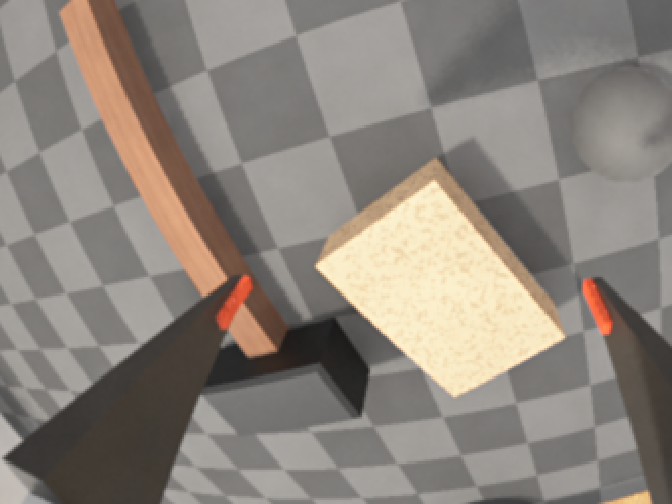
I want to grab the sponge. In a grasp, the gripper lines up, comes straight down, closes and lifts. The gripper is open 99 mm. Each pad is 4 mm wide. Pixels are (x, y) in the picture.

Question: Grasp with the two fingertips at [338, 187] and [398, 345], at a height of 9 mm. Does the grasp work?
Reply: No
